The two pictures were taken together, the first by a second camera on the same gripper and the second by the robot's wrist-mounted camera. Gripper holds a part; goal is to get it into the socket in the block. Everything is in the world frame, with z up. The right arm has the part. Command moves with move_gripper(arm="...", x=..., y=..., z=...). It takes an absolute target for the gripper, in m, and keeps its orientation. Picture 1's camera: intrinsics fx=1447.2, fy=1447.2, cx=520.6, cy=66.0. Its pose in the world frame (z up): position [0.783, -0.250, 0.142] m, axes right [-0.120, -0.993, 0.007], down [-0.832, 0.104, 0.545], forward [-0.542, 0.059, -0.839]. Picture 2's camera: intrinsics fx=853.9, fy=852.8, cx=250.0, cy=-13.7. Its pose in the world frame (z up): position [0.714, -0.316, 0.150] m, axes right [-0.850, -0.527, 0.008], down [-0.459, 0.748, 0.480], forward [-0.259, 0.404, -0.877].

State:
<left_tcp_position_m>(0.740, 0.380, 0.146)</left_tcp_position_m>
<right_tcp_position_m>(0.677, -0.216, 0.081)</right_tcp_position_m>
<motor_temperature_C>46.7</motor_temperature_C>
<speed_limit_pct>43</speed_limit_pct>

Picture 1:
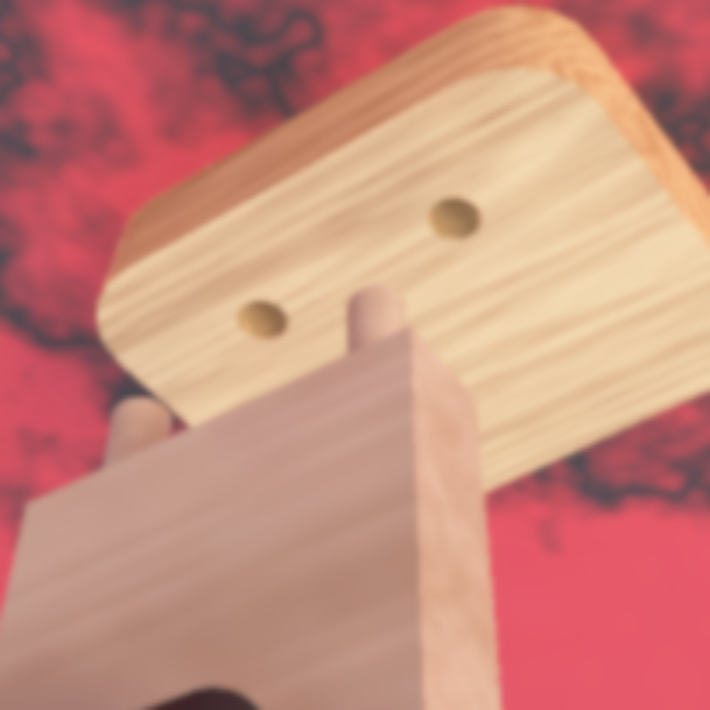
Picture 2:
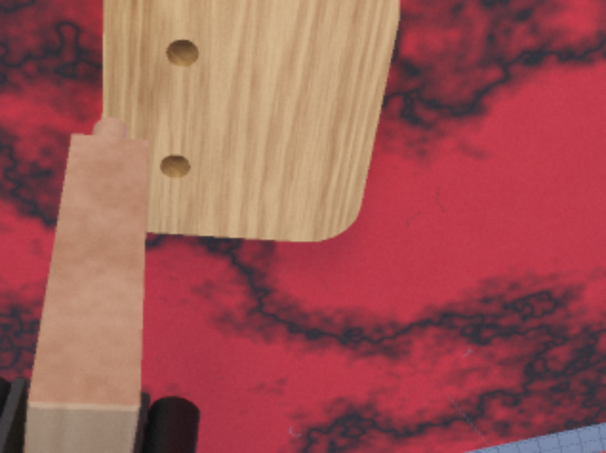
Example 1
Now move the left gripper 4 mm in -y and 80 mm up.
move_gripper(arm="left", x=0.740, y=0.376, z=0.226)

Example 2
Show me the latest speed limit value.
43%
